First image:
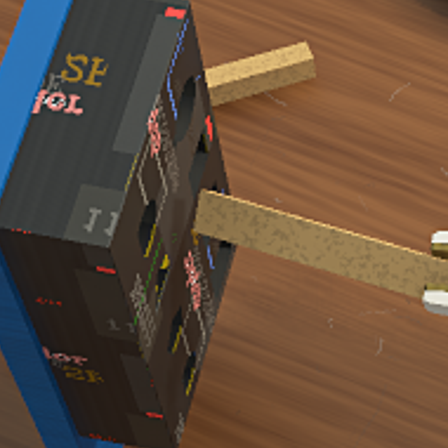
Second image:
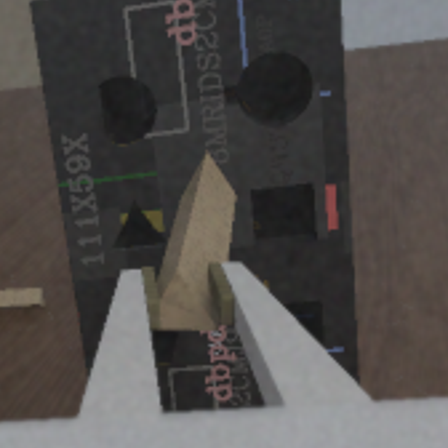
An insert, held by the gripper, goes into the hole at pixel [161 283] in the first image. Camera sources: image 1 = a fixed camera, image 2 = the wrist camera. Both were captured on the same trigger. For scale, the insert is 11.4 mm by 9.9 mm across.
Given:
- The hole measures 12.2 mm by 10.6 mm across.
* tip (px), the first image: [201, 204]
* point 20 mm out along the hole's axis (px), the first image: [244, 299]
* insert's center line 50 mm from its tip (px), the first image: [405, 263]
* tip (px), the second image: [208, 181]
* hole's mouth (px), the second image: [137, 232]
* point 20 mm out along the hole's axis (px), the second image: [133, 260]
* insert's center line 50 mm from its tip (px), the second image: [188, 270]
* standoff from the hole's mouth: 6.3 mm
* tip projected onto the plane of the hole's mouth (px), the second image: [207, 174]
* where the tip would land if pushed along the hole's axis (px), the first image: [175, 199]
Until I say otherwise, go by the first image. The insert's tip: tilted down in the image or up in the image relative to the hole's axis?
up
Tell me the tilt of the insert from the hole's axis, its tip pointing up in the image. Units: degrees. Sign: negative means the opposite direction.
6
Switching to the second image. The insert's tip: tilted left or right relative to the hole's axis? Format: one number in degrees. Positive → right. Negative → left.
5
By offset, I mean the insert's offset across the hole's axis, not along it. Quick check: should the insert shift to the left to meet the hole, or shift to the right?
It should shift to the left.
